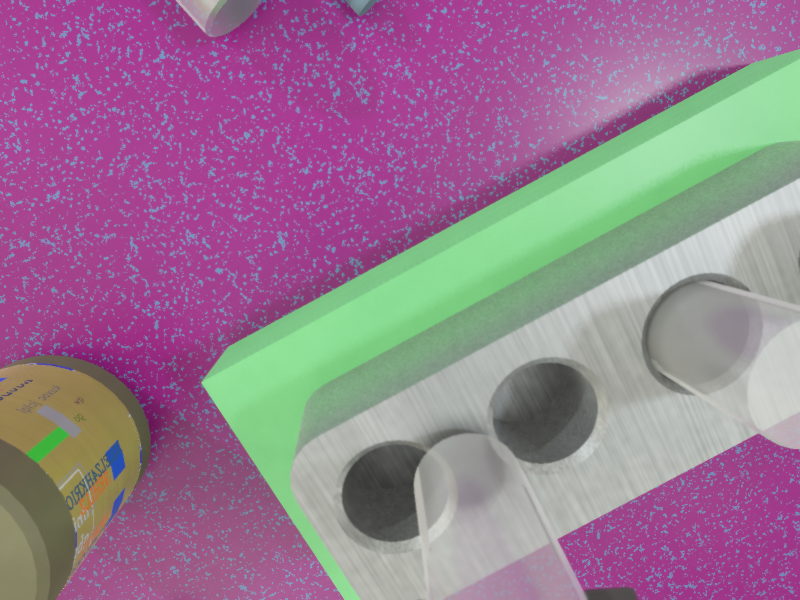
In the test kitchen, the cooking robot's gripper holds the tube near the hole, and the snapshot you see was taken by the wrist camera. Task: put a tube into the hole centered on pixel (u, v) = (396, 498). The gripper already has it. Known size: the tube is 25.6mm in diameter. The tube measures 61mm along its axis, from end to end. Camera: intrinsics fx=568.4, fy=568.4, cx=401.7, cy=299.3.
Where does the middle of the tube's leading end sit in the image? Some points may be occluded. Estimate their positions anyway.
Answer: (467, 481)
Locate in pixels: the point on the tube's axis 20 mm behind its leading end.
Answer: (483, 532)
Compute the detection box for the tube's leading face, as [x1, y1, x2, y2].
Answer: [419, 436, 515, 524]
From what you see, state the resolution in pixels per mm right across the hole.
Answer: 4.1
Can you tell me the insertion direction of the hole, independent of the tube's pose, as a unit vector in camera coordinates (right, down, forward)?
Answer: [-0.09, -0.20, 0.98]
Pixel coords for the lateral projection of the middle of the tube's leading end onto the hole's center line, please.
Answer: (397, 505)
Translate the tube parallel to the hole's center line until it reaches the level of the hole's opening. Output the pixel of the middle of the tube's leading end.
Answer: (464, 474)
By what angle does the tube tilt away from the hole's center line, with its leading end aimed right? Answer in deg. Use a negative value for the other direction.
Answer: +2
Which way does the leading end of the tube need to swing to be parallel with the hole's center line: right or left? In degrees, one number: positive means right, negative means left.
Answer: -2
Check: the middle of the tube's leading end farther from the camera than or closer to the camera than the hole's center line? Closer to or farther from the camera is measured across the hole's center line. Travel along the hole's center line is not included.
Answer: Closer
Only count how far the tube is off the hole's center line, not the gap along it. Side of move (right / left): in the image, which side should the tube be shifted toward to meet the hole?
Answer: Left
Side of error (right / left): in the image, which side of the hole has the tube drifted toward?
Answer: Right
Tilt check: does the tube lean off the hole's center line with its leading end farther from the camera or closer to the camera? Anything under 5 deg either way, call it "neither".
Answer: neither
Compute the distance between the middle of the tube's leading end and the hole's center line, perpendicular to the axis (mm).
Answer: 17.7
